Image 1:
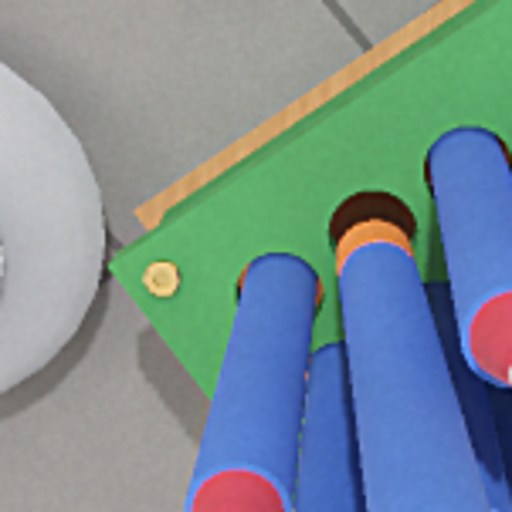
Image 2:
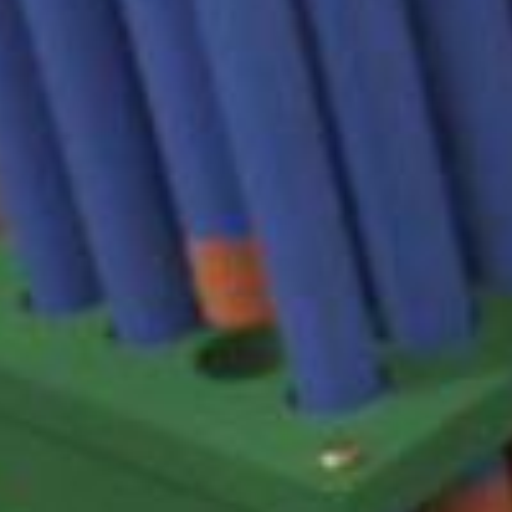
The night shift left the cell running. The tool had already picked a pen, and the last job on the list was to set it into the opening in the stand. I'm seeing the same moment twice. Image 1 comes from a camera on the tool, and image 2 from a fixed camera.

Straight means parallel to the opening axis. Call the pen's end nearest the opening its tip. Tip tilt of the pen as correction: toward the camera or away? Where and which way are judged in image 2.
As correction, the tip should be tilted 3.0° away from the camera.
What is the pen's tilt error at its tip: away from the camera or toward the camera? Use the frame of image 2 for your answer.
The tip is off by 3.0° toward the camera.
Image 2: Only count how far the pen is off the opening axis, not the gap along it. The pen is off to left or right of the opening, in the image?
Right
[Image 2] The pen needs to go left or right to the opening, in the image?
Left
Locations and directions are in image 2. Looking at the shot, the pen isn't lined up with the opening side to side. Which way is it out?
Right
